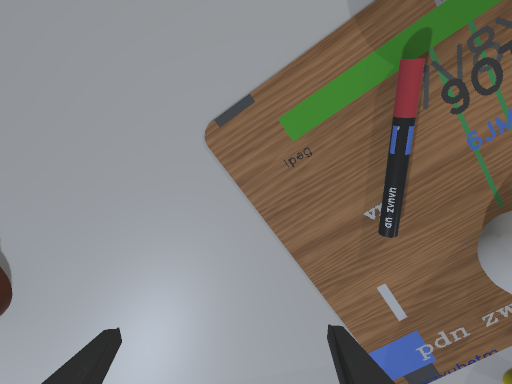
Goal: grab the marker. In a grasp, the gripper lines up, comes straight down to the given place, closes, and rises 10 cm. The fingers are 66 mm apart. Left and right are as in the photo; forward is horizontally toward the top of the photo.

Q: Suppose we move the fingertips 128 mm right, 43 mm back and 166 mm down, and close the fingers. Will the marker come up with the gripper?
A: Yes
